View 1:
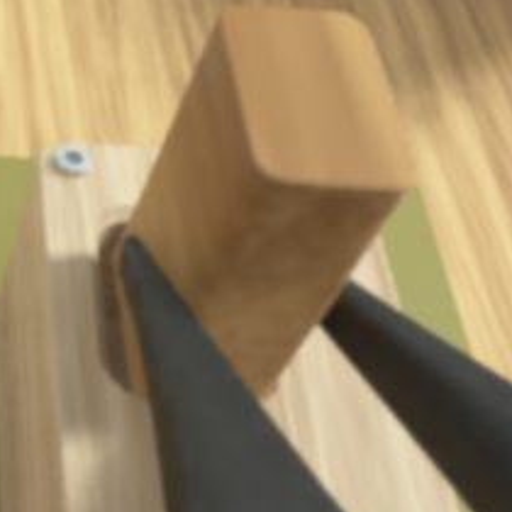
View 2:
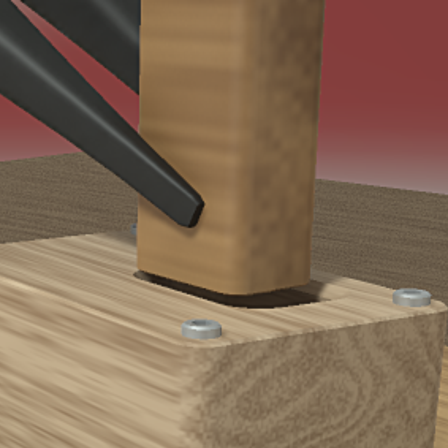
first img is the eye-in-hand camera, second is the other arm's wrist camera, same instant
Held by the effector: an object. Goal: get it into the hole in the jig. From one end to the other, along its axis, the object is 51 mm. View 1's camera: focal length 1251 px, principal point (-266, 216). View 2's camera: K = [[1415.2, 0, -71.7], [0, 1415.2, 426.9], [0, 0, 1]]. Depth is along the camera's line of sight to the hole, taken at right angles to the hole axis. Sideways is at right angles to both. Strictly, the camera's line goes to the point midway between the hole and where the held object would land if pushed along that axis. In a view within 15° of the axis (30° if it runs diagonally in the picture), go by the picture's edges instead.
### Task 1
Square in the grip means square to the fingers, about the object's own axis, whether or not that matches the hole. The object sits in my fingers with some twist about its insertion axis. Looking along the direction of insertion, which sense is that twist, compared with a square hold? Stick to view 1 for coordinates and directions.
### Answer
Clockwise
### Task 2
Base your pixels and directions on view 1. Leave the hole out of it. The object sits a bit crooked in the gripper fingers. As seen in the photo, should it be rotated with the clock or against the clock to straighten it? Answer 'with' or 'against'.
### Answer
against
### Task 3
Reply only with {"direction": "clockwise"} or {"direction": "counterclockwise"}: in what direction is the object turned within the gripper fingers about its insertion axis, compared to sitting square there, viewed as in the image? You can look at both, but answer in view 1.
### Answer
{"direction": "clockwise"}
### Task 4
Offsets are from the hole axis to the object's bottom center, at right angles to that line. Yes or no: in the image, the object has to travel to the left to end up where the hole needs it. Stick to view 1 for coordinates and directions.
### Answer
Yes
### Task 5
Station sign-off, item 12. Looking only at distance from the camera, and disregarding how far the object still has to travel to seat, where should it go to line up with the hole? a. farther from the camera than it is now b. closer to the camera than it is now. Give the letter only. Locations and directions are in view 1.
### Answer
a
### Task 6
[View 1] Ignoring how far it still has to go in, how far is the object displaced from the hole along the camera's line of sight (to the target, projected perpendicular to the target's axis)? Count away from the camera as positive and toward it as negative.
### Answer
-4.5 mm
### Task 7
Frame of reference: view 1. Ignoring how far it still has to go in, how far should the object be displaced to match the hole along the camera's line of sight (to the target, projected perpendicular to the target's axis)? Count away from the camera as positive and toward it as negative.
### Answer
+4.5 mm
